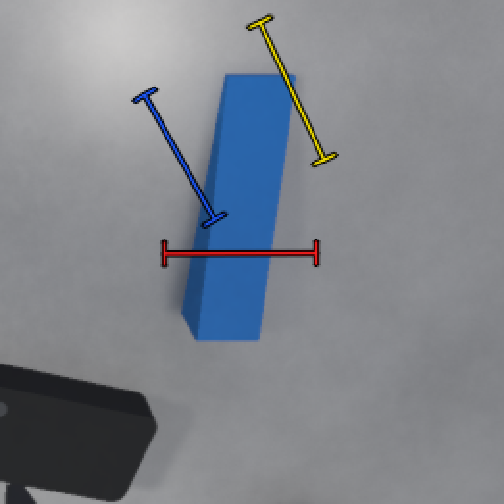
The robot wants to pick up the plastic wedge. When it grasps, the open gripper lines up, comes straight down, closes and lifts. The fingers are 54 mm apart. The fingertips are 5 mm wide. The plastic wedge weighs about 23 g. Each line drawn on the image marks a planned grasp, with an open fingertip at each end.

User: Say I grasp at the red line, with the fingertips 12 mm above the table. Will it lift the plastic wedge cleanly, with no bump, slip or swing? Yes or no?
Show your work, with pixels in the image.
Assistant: Open fingertips: [164, 253] and [316, 253]
Way in: clear.
The fingers overlap it by 3 mm from their tips.
Width at the pads: 22 mm
Once gripped, the pads press on it head-on.
Weight: about 23 g
Center of mass: [233, 240], 3 mm horizontally from the middle of where it's gripped
The pads can hold that.
Answer: Yes
